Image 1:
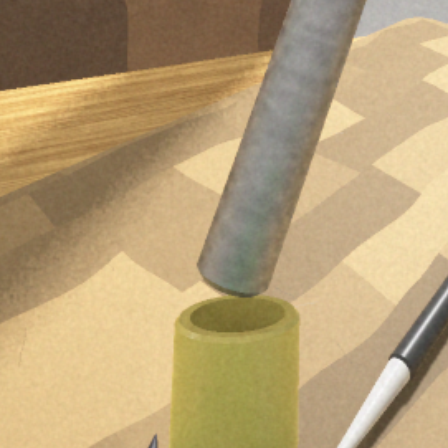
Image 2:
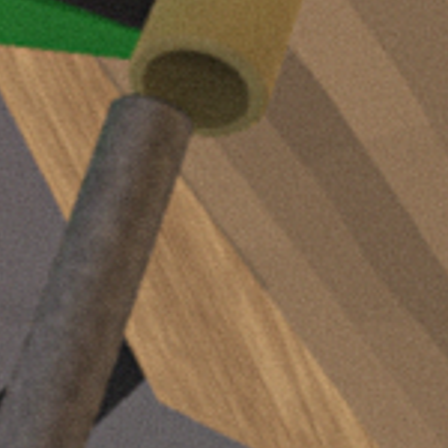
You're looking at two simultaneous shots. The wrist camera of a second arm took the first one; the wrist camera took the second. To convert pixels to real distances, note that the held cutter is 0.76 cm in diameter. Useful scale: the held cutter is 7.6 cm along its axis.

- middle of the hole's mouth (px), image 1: (238, 314)
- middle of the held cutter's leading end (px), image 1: (230, 282)
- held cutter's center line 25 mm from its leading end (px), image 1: (313, 44)
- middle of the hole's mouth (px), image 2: (195, 90)
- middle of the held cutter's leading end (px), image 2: (154, 110)
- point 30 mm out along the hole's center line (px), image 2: (91, 359)
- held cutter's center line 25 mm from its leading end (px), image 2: (61, 373)
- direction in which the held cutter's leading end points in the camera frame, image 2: [0.36, -0.89, 0.28]
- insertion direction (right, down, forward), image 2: [0.40, -0.72, 0.56]
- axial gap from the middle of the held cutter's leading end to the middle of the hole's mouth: 0.4 cm
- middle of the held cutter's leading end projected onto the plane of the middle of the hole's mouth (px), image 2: (166, 80)
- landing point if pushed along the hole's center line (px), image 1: (229, 323)
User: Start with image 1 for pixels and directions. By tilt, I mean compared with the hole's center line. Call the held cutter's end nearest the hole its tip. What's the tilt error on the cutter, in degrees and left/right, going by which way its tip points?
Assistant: 18.5° left
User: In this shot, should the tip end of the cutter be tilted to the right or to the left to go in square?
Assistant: It should be tilted to the right.
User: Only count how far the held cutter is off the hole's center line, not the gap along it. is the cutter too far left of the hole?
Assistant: yes
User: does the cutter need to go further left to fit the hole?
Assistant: no
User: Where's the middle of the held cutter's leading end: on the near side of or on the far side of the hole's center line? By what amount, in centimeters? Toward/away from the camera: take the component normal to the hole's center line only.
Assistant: near side, 0.3 cm
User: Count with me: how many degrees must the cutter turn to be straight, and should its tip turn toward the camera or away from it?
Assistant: 4.8 degrees, toward the camera.
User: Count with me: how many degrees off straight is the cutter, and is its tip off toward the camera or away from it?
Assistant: 4.8 degrees, away from the camera.
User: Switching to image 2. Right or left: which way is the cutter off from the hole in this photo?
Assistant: It's off to the left.
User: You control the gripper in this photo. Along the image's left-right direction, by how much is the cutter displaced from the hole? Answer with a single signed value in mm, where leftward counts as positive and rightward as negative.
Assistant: +3 mm
